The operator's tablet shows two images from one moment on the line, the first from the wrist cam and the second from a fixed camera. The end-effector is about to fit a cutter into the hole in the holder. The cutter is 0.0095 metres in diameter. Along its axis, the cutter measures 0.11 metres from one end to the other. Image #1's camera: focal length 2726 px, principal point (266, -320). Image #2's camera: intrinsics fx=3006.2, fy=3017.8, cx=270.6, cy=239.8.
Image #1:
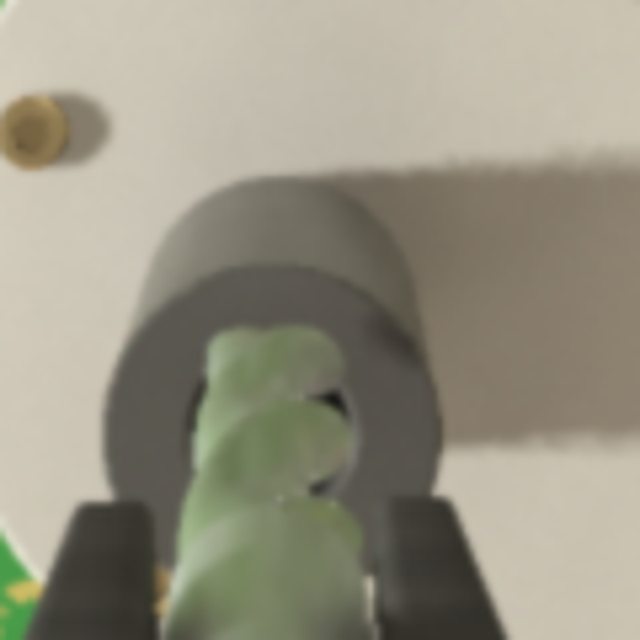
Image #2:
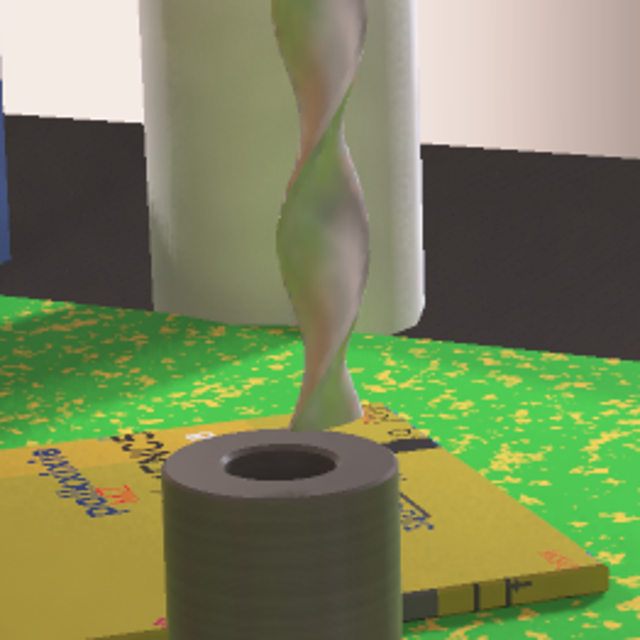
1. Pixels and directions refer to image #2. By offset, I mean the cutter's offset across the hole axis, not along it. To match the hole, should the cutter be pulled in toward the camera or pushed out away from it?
Pushed out

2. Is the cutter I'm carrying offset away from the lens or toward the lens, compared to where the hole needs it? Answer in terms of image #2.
It's offset toward the lens.

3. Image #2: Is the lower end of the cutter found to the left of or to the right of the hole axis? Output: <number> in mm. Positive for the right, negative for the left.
5

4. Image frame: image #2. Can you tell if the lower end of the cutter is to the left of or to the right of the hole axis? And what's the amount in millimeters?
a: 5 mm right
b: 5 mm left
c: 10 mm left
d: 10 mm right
a
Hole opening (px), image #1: (271, 436)
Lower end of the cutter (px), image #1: (275, 362)
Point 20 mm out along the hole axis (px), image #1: (266, 508)
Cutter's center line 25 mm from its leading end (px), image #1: (273, 440)
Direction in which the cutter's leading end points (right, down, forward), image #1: [0.01, 0.06, 1.00]
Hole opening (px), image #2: (279, 462)
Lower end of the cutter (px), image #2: (326, 421)
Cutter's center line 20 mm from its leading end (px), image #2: (322, 228)
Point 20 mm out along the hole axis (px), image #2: (274, 272)
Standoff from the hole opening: 5 mm
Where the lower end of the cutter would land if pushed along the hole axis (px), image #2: (327, 472)
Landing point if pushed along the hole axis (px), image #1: (276, 347)

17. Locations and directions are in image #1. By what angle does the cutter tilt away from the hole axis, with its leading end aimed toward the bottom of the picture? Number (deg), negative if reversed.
0.9
